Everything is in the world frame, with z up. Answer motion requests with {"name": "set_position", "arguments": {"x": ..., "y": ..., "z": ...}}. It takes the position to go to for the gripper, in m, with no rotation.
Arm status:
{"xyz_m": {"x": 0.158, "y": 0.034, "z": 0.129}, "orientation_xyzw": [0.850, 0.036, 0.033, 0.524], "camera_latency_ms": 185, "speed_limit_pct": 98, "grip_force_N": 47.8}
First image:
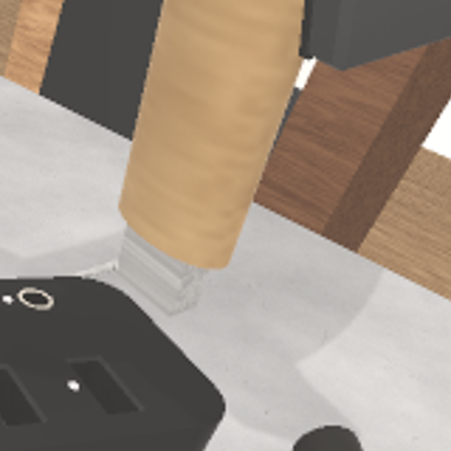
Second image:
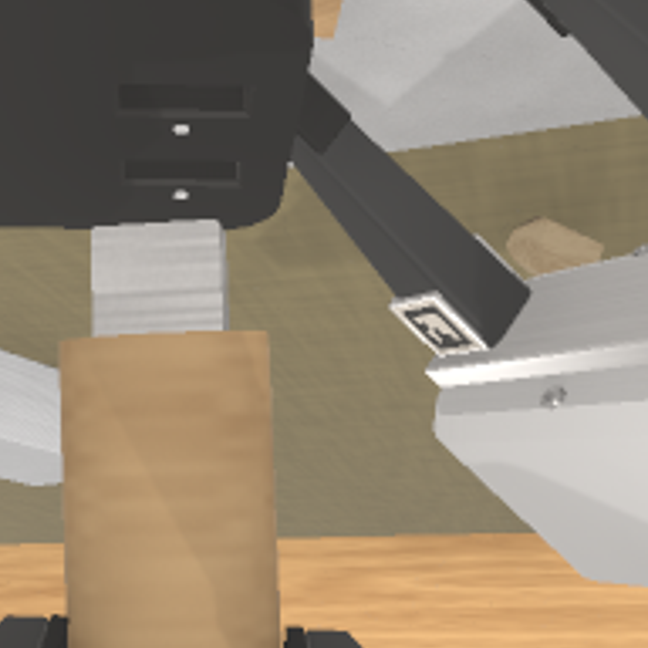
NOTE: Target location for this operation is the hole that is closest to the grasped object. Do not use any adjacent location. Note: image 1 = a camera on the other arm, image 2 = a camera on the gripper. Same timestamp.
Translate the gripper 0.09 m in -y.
{"name": "set_position", "arguments": {"x": 0.158, "y": -0.056, "z": 0.129}}
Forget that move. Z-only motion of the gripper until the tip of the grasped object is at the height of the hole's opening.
{"name": "set_position", "arguments": {"x": 0.158, "y": 0.034, "z": 0.110}}
